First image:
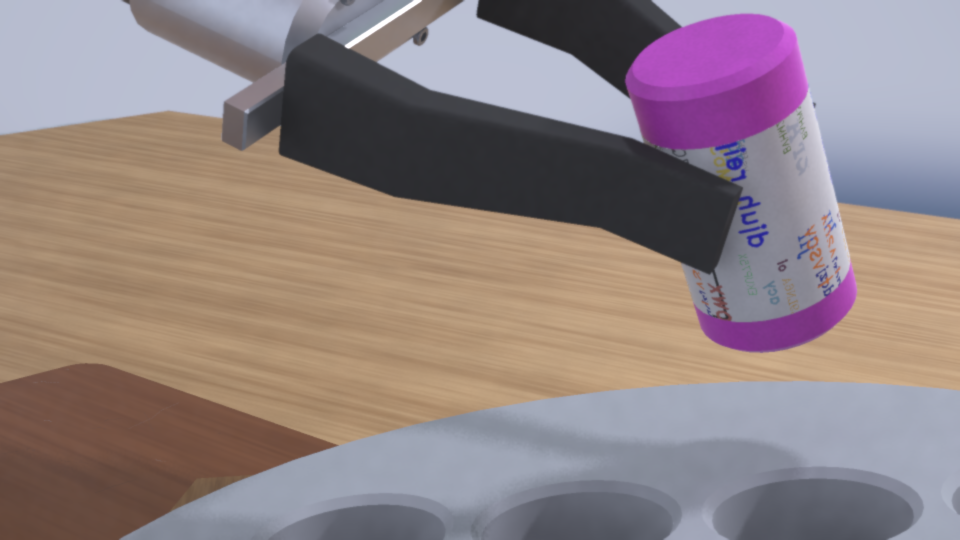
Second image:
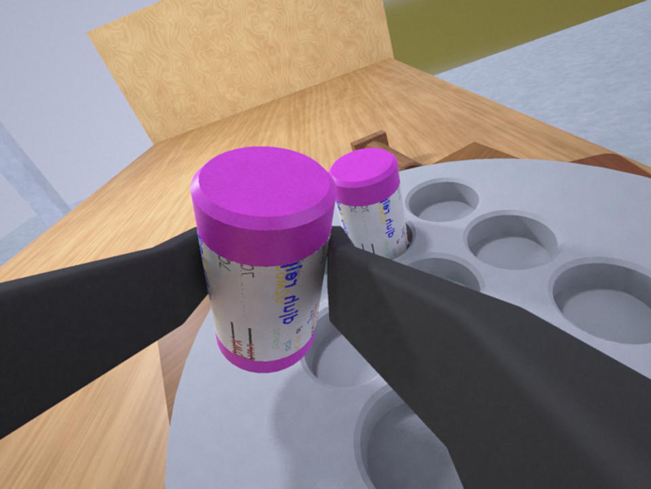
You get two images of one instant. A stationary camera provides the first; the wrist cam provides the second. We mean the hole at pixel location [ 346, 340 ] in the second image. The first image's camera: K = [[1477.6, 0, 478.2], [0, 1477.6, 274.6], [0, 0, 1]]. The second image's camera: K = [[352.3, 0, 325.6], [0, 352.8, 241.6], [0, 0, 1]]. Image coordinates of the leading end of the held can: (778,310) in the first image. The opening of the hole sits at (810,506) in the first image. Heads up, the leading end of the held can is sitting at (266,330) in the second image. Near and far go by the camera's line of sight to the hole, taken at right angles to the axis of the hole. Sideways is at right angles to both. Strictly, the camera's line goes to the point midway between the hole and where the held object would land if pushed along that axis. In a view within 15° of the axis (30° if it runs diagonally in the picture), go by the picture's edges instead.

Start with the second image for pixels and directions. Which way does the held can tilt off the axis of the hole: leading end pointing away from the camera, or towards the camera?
away
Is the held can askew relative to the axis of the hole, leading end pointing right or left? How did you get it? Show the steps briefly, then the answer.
Leading end at (266,330)
50 mm back along its center line: (266,222)
If it were straight, that would be at (201,223)
The difference has a component of 60.1 px right
At about 3.83 px/mm, that's 60.1 / 3.83 = 15.7 mm
Its tail end leans asin(15.7 / 50) = 18° that way, so its leading end points left
Final answer: left
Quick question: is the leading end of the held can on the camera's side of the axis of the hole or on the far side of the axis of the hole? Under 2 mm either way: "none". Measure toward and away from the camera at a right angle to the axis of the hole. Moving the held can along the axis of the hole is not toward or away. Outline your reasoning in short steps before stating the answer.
The second image: leading end at (266,330), hole at (346,340)
The first image: leading end at (778,310), hole at (810,506)
Let g be the gap along the axis, d the offset away from the second image's camera, and s the offset to the right in the second image
s ≈ -26.6 mm
In the second image it looks 13.1 mm out along the axis: 0.57 g + 0.81 d + 0.12 s = 13.1
In the first image it looks 42.5 mm out along the axis: 0.92 g - 0.01 d - 0.39 s = 42.5
Solving: g = 34.9 mm, d = -4.4 mm
Final answer: camera's side
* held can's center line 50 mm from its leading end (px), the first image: (723,110)
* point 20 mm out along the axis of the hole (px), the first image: (804,414)
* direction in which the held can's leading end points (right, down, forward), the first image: [0.32, 0.82, 0.47]
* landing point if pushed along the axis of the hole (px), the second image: (295,377)
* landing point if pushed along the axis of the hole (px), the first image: (789,460)
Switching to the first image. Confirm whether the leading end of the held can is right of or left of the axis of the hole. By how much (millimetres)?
left, 3.8 mm
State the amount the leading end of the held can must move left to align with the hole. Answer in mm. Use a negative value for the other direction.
-3.8
